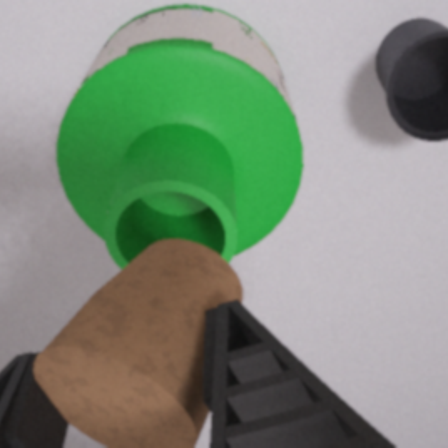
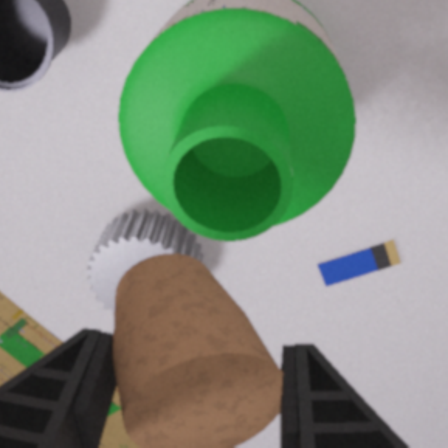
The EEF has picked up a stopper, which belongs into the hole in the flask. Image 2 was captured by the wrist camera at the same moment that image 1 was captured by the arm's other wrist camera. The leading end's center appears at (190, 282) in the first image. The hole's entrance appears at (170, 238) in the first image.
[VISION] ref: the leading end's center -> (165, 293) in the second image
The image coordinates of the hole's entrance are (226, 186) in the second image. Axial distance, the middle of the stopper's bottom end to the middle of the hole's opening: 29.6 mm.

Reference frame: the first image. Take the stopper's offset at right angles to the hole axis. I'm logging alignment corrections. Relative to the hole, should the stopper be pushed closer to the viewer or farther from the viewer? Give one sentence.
It should be pushed farther from the viewer.
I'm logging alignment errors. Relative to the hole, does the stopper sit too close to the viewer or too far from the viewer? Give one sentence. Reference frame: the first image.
It sits too close to the viewer.
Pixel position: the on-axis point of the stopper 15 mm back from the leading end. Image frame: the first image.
(153, 342)
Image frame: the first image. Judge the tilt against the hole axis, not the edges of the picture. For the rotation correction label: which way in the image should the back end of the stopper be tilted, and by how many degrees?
Right, 20°
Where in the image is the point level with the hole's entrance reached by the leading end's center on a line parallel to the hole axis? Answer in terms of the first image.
(195, 196)
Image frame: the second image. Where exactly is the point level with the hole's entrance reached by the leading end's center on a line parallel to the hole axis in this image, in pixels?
(185, 214)
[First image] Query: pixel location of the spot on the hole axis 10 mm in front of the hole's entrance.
(167, 265)
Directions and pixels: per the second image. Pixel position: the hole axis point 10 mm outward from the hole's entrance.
(223, 208)
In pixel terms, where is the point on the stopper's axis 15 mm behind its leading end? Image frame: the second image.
(184, 348)
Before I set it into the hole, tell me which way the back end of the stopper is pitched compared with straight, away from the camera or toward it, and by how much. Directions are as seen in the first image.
Away from the camera by 8°
